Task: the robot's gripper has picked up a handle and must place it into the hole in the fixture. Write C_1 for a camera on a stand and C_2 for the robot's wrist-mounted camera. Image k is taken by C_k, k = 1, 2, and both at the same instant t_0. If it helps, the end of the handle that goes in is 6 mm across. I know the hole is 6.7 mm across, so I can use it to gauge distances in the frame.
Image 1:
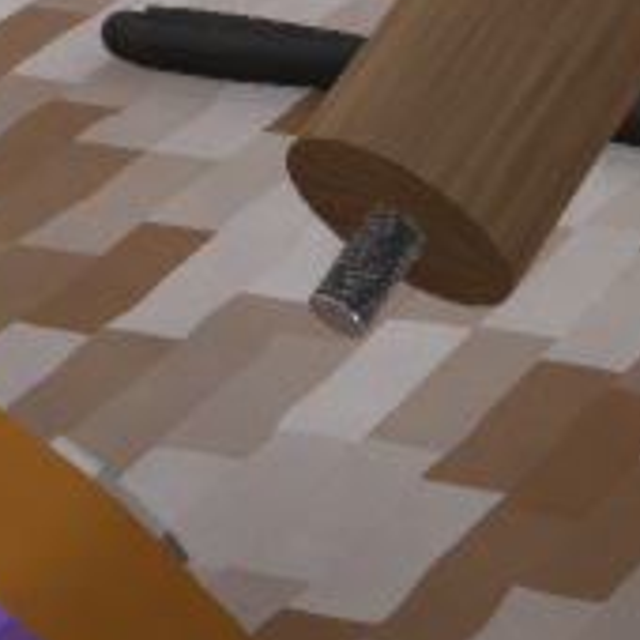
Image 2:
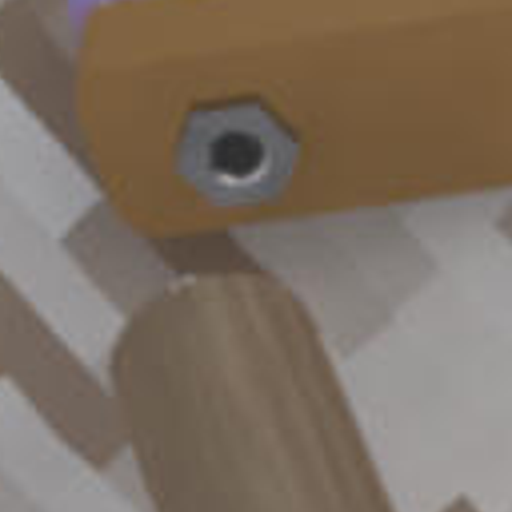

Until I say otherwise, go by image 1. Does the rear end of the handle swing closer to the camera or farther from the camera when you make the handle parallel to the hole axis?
Closer

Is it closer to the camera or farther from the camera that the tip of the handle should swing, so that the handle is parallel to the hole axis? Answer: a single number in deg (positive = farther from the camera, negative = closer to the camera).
12.7

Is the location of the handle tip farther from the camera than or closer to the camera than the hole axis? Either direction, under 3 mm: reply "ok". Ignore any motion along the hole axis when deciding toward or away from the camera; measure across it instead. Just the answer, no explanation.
Closer

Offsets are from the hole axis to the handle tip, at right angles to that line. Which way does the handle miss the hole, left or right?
right

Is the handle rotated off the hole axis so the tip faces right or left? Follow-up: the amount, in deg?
Right, 9.1°

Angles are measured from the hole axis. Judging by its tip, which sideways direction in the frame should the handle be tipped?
Left
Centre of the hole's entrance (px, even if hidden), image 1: (125, 496)
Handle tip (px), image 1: (335, 318)
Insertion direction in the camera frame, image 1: [-0.66, 0.72, -0.20]
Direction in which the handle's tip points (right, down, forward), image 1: [-0.47, 0.79, -0.38]
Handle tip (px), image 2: (190, 296)
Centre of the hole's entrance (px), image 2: (236, 158)
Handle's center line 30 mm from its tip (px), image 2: (264, 487)
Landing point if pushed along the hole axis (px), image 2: (191, 157)
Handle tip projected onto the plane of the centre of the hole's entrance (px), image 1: (148, 511)

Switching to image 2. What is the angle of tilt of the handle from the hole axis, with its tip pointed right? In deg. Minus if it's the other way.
-15.1

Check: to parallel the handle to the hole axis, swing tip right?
Yes
